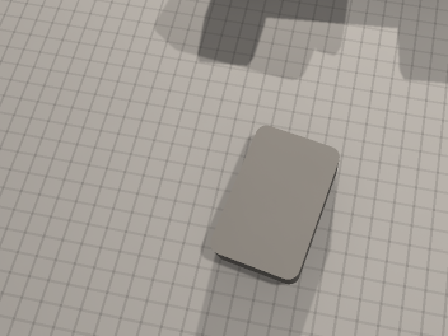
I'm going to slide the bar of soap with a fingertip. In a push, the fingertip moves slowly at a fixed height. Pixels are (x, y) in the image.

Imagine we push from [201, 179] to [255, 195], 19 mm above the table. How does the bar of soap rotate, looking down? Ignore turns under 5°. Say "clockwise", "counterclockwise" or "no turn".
no turn
